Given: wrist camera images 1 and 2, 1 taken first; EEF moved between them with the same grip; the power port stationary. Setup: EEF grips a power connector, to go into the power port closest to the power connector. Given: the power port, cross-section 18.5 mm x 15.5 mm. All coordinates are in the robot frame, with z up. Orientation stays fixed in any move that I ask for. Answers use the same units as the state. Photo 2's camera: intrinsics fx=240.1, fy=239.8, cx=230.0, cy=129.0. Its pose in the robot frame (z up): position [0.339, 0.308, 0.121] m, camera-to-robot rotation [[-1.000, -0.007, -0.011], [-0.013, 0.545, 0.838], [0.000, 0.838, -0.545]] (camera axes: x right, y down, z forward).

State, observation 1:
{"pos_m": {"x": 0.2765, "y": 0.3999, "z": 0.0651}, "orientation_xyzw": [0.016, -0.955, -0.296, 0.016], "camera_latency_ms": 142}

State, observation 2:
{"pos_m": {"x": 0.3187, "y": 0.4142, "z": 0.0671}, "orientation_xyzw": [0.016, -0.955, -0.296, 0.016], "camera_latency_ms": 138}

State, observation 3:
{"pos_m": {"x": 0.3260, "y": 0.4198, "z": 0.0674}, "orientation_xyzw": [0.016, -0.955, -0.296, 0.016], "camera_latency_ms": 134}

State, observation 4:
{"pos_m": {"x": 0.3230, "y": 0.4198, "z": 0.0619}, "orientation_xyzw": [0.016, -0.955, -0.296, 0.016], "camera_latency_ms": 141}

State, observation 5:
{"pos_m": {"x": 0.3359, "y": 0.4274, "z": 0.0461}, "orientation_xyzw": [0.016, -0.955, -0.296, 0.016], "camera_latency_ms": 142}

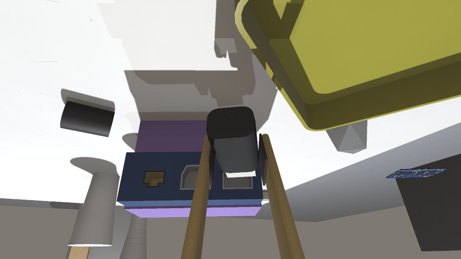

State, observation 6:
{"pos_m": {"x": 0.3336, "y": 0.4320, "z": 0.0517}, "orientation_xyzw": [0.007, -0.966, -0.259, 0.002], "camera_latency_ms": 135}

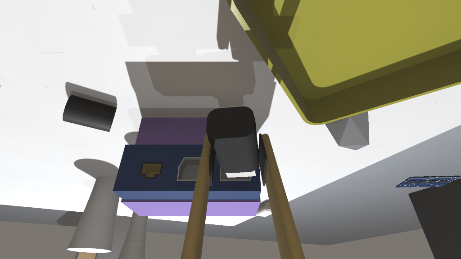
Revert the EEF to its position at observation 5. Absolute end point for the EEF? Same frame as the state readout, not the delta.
{"x": 0.3359, "y": 0.4274, "z": 0.0461}
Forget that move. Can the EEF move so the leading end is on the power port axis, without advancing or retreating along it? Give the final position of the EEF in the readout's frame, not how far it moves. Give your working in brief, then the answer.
Now at {"x": 0.3336, "y": 0.4320, "z": 0.0517}
Move by {"x": 0.0039, "y": 0.0001, "z": -0.0005}
x: 0.3336 + 0.0039 = 0.3375
y: 0.4320 + 0.0001 = 0.4321
z: 0.0517 - 0.0005 = 0.0512
So: {"x": 0.3375, "y": 0.4321, "z": 0.0512}
